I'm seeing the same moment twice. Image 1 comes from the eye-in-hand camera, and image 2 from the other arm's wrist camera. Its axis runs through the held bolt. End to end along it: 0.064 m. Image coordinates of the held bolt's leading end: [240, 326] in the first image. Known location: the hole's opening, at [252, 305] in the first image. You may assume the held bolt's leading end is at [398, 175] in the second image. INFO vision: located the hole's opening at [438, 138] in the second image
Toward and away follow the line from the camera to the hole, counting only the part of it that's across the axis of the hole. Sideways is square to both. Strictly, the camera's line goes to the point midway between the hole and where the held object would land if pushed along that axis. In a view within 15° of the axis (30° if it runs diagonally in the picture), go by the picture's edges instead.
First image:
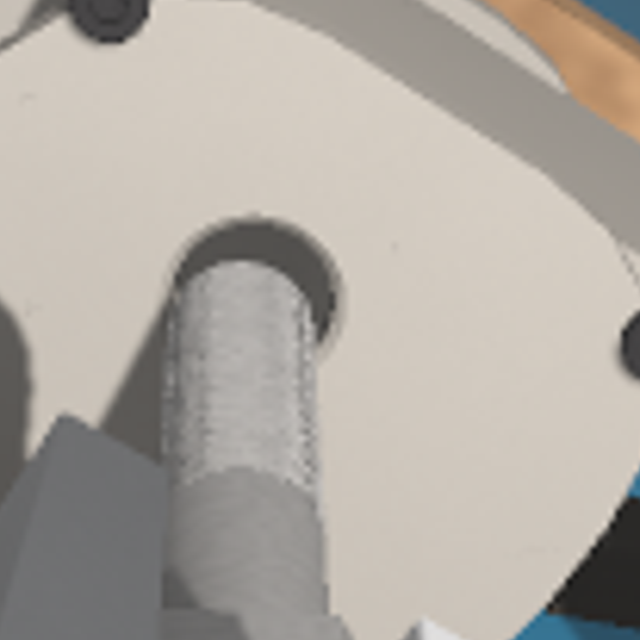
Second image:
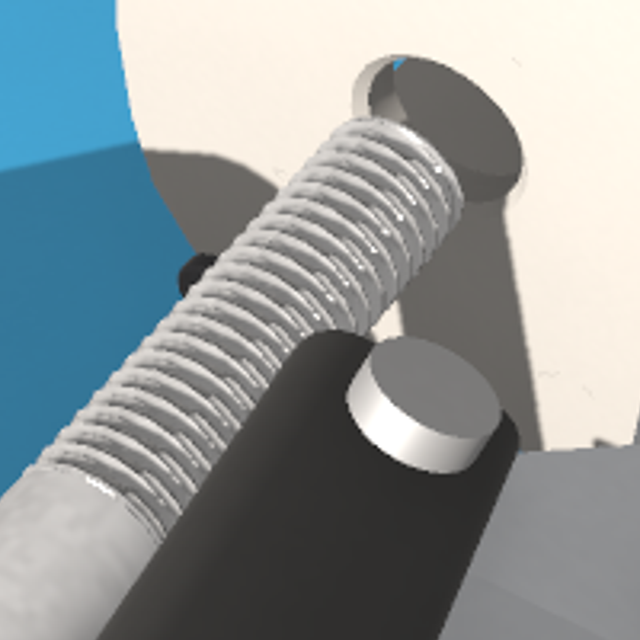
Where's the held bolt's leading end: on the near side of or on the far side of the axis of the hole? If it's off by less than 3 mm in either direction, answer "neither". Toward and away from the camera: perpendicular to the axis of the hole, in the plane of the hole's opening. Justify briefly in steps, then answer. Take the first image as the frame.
The first image: leading end at [240, 326], hole at [252, 305]
The second image: leading end at [398, 175], hole at [438, 138]
Let g be the gap along the axis, d the offset away from the first image's camera, and s the offset to the right in the first image
s ≈ -0.8 mm
In the first image it looks 1.4 mm out along the axis: 0.36 g + 0.93 d + 0.01 s = 1.4
In the second image it looks 3.4 mm out along the axis: 0.78 g + 0.29 d - 0.56 s = 3.4
Solving: g = 3.8 mm, d = 0.1 mm
Answer: neither
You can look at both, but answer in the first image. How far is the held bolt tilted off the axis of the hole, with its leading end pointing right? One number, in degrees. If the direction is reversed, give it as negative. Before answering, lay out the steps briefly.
Leading end at [240, 326]
30 mm back along its center line: [240, 520]
If it were straight, that would be at [232, 515]
The difference has a component of 8.0 px right
At about 17.15 px/mm, that's 8.0 / 17.15 = 0.5 mm
Its back end leans asin(0.5 / 30) = 1° that way, so its leading end points left
Answer: -1
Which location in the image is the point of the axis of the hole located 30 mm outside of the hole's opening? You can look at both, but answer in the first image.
[246, 487]
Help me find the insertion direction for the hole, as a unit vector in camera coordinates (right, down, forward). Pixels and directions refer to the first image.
[0.01, -0.49, 0.87]
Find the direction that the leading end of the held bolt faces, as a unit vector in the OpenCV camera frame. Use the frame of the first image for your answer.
[-0.01, -0.50, 0.86]
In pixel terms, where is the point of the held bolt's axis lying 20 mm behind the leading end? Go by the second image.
[223, 378]
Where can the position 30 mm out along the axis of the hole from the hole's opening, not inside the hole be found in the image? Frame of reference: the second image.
[164, 443]
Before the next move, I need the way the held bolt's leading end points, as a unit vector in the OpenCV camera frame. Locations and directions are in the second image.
[0.39, -0.61, 0.69]
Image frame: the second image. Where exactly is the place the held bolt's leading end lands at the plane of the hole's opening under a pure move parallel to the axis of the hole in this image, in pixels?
[430, 140]
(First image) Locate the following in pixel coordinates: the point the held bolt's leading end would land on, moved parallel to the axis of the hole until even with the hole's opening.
[241, 305]
